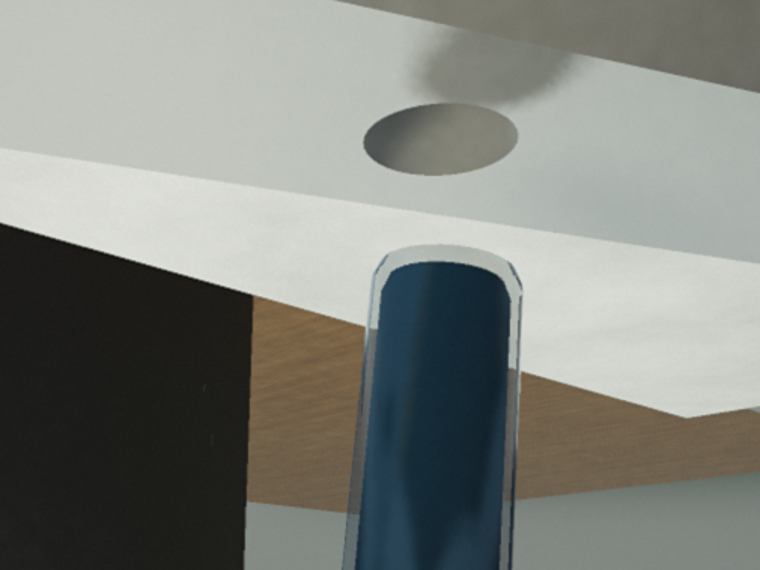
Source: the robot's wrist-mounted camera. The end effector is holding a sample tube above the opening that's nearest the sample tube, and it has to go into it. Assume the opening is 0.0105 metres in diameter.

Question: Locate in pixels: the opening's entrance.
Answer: [440, 142]
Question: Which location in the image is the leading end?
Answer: [447, 270]
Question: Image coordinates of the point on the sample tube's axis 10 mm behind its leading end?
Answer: [436, 433]
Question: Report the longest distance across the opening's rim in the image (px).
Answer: 155
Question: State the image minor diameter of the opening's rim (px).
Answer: 72
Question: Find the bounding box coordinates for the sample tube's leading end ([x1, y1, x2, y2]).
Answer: [379, 244, 515, 293]
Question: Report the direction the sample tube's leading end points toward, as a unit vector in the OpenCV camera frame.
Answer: [0.11, -0.92, 0.36]
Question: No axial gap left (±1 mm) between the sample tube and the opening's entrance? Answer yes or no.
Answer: no
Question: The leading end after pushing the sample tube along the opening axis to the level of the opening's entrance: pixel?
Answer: [441, 118]
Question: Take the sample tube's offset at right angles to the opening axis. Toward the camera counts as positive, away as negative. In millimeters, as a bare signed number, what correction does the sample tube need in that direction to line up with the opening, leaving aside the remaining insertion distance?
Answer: -3.3
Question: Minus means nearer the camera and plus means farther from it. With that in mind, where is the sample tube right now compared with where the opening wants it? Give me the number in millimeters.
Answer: -3.3 mm
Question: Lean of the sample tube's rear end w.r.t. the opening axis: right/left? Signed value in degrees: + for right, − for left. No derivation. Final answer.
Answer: -6
